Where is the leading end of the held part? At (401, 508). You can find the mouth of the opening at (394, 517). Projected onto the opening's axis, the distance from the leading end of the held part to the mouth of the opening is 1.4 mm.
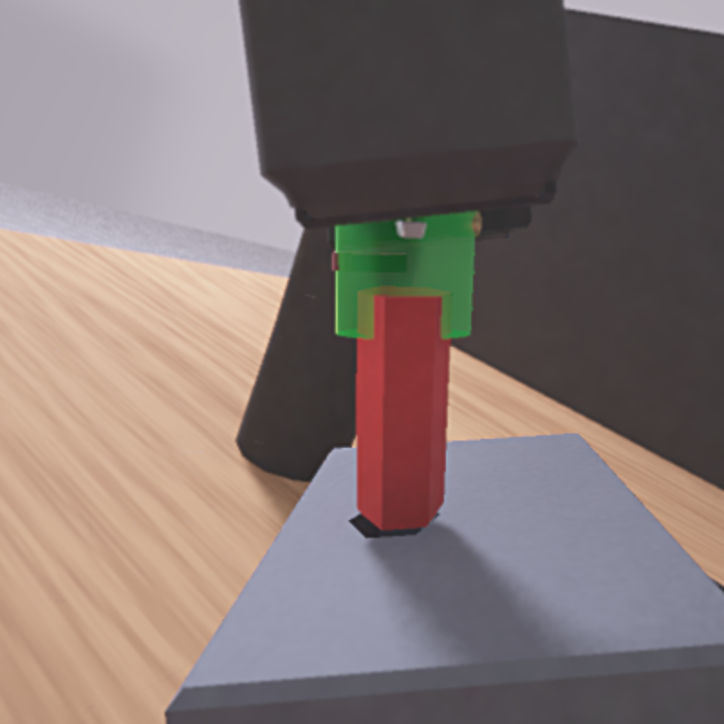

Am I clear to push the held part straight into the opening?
Not yet. Swing the held part's back end 5 deg to the left and 7 deg further from the camera, pivoting on its tip. Turn it 9 deg clockwise, as seen from its back end. Move the held part 1 mm to the left and 2 mm further from the camera. Then slide it straight in.
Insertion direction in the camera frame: [0.05, 0.99, 0.10]
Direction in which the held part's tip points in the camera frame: [-0.04, 0.98, 0.21]
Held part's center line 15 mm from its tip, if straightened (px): (388, 316)
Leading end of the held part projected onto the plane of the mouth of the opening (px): (402, 525)
